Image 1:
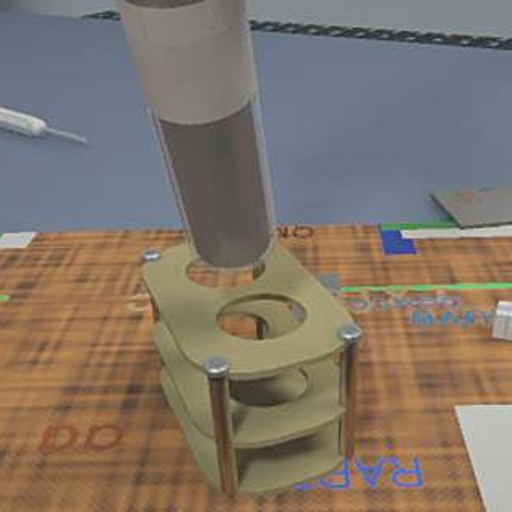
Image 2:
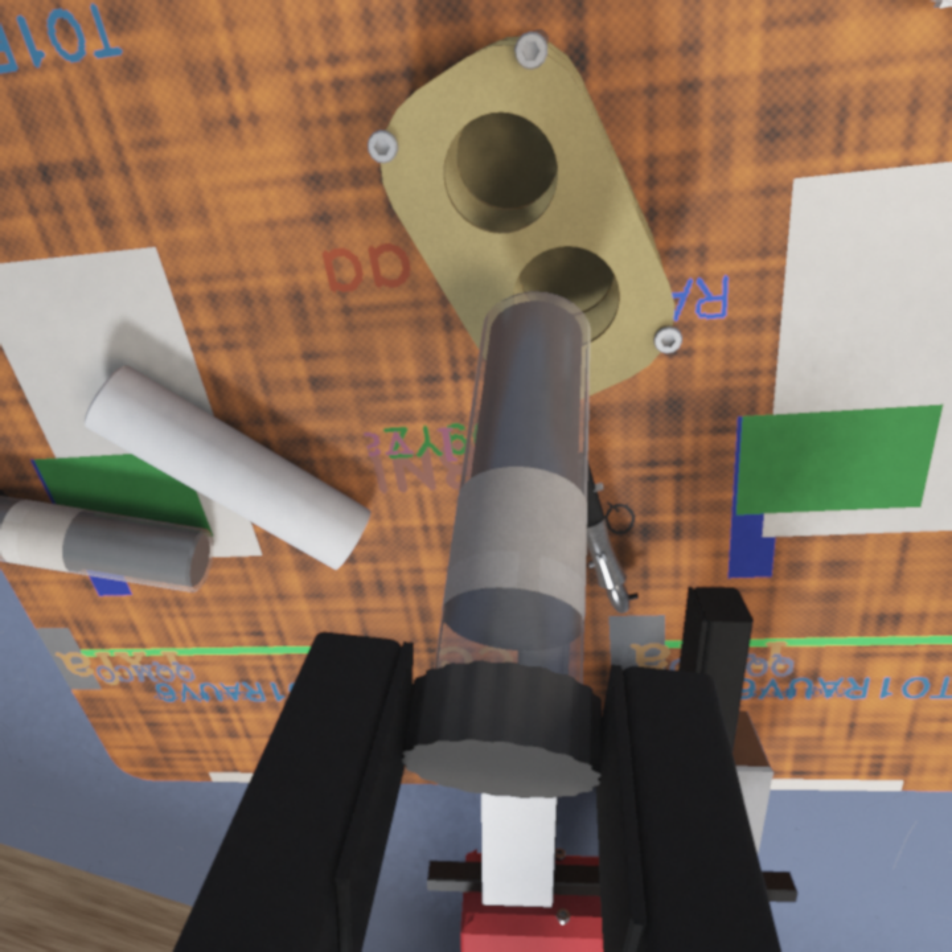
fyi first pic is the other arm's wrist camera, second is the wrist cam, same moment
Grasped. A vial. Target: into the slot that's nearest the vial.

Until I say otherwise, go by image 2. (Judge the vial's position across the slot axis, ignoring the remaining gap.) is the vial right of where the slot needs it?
no

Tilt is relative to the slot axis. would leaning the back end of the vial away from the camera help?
no

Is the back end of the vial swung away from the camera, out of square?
Yes
